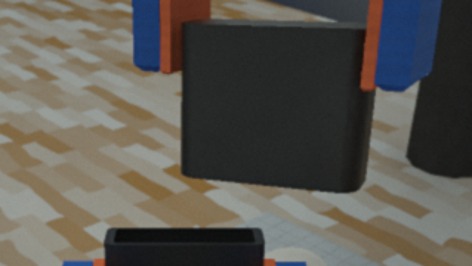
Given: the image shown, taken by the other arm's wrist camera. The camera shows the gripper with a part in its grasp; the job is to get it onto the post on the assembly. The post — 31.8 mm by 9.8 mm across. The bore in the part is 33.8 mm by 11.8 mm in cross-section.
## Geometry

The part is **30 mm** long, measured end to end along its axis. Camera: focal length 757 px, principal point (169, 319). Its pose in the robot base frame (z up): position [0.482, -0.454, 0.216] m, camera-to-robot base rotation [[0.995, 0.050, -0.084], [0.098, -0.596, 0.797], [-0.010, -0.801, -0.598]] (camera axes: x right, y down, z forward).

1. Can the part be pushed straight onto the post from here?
No. Twist the part 21° counterclockwise, as seen from its back end. Move the part 17 mm left and 11 mm closer to the camera. Then push it straight on.

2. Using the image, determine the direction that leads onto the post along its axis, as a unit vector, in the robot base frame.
[0.01, -0.18, -0.98]

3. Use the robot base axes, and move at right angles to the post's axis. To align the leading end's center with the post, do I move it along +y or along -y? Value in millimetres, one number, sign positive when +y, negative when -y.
-12

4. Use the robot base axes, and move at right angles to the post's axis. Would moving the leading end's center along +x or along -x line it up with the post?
-x

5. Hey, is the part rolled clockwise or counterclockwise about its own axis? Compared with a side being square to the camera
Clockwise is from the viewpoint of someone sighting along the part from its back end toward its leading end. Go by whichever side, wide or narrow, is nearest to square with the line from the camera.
Clockwise

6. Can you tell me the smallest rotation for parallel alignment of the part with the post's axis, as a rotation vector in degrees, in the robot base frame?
[1, 0, 0]

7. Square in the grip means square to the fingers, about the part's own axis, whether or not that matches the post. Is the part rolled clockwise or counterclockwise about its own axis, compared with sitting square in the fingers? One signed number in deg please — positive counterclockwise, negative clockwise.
6

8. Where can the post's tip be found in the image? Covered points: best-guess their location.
(184, 235)

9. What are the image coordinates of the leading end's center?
(271, 177)

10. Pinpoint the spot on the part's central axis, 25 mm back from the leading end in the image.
(279, 49)

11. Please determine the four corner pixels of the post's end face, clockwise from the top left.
(107, 227), (261, 227), (266, 244), (102, 244)

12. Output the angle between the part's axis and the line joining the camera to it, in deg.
76°

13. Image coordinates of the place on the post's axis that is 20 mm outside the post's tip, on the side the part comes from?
(184, 135)

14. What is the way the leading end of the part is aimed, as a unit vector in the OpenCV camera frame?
[0.00, 0.90, 0.43]

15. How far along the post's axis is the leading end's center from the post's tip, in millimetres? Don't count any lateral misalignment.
9 mm

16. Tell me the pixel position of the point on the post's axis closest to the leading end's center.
(184, 191)

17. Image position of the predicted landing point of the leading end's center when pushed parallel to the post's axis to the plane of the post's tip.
(269, 218)
